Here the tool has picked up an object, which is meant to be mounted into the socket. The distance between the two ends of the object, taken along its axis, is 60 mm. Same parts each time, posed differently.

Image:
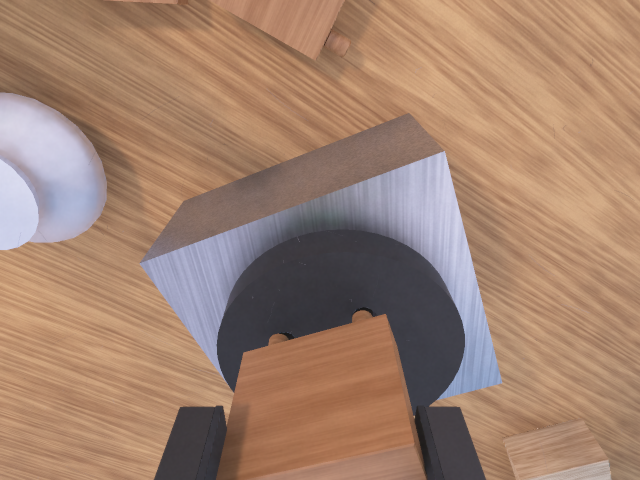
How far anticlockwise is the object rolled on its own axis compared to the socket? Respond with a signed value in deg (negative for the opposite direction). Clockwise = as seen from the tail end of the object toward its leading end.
-2.0
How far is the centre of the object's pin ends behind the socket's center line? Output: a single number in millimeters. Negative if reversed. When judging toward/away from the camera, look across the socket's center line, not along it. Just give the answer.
-4
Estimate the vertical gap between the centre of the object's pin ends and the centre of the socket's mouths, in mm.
4

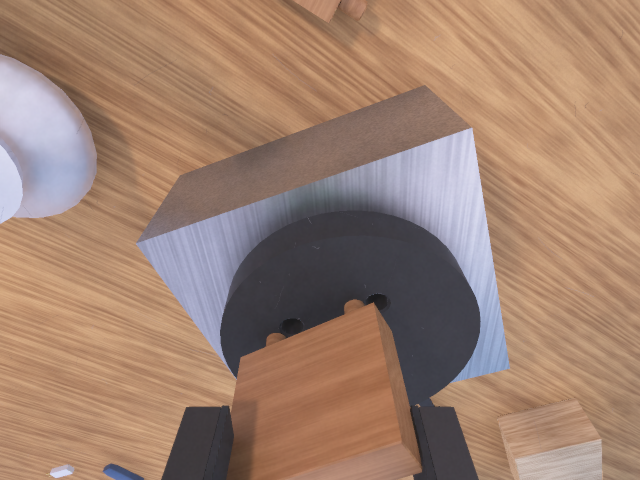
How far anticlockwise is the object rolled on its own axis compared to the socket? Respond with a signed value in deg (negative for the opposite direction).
8.6
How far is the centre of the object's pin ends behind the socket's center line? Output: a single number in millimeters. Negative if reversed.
3
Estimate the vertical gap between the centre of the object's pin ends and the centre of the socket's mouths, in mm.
0

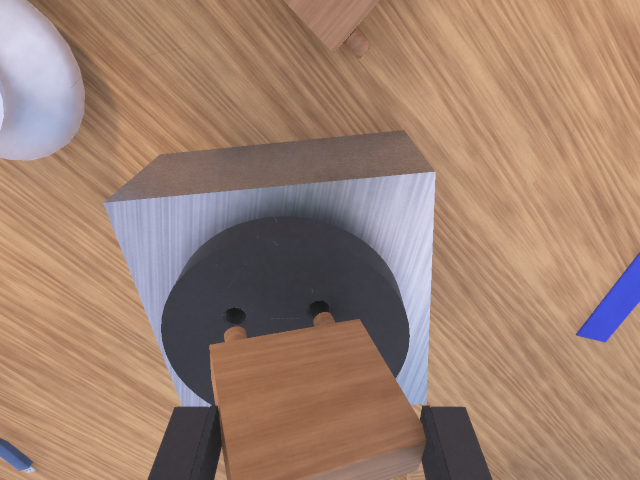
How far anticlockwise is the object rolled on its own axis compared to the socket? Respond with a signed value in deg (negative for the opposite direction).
-11.4
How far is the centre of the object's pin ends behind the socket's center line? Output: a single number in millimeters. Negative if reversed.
-2
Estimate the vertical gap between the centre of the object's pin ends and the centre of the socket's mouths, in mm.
9

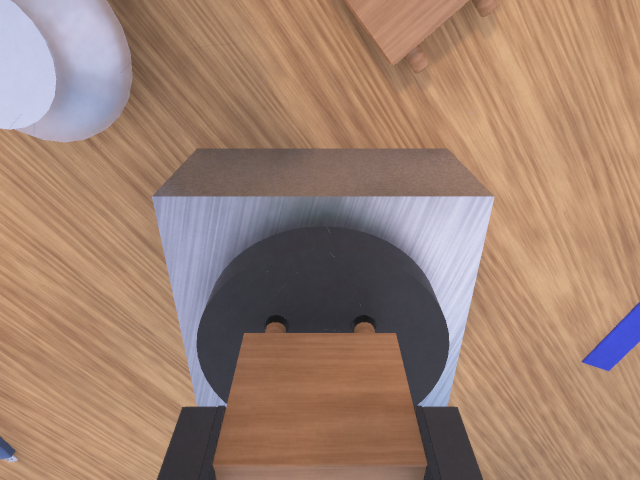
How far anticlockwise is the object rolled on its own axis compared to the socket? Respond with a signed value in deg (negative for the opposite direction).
0.0
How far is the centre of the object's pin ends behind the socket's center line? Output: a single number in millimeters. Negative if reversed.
0
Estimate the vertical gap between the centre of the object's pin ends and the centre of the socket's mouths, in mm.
2

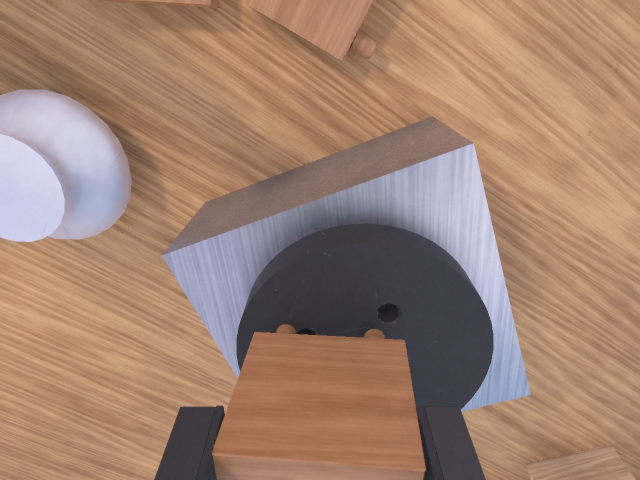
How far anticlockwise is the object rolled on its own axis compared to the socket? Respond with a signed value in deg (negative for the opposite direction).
-21.2
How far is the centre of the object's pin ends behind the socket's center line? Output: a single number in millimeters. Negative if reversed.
2
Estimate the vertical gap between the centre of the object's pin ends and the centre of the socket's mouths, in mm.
1

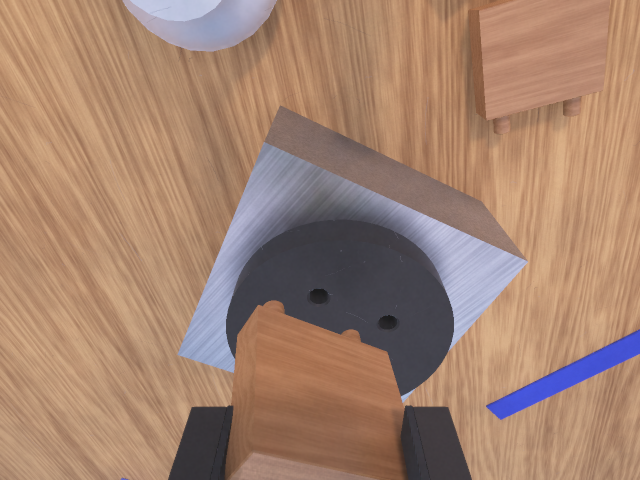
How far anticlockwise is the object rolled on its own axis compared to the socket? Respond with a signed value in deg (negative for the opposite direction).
-6.4
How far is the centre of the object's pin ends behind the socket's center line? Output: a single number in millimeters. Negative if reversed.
-12
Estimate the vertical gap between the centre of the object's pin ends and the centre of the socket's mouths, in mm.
19
